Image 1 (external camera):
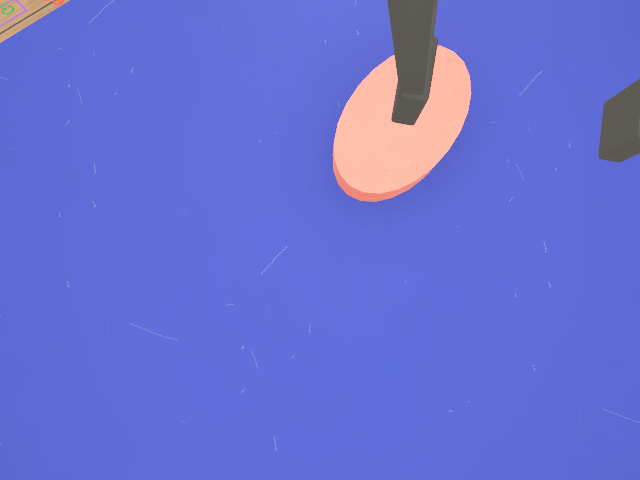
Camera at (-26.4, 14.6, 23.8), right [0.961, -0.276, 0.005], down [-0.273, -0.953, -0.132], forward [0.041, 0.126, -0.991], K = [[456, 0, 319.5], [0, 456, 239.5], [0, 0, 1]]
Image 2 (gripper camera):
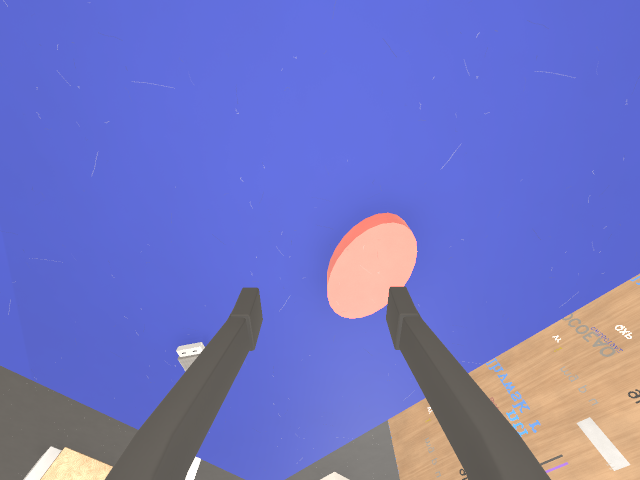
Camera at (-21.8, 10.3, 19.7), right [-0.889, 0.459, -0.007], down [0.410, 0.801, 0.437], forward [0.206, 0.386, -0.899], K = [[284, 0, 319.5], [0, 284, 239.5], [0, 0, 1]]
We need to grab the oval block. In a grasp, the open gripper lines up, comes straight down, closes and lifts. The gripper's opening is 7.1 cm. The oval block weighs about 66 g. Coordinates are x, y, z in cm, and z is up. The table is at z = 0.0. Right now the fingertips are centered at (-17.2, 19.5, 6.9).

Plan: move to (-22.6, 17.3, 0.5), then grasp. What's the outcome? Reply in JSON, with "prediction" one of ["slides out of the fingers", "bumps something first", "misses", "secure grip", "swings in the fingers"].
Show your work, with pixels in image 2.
Open fingertips: (326, 195) and (428, 194)
Their height above the table: 0.5 cm
Way in: clear.
Between the pads: nothing. They close 0.4 cm to the side of it.
Answer: {"prediction": "misses"}
